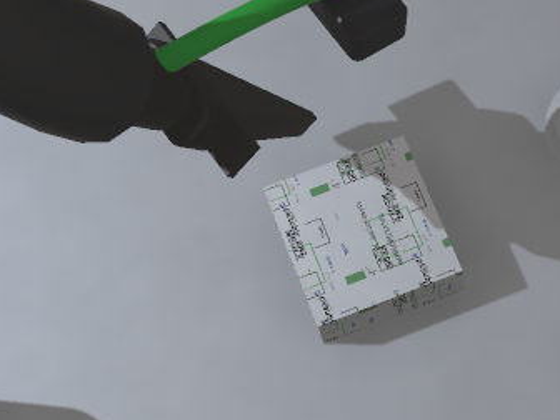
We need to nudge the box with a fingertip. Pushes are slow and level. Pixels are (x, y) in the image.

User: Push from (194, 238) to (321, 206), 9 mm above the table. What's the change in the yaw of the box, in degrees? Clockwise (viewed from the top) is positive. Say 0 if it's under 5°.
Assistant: 19
